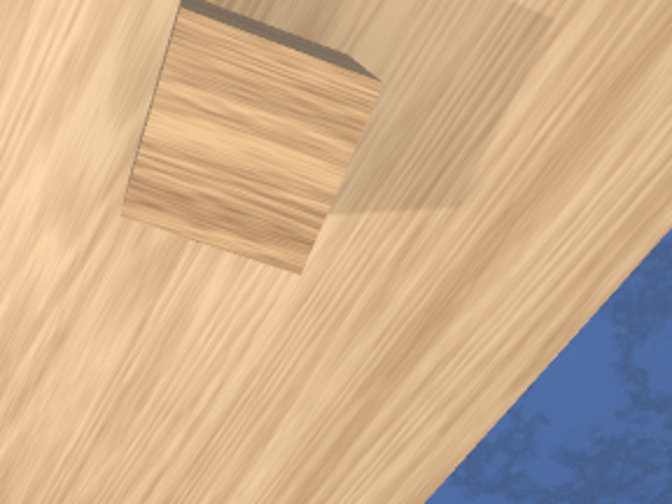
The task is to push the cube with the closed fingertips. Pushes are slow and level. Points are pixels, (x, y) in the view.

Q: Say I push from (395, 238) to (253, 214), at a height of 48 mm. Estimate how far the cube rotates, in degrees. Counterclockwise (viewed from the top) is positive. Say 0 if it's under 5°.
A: -25
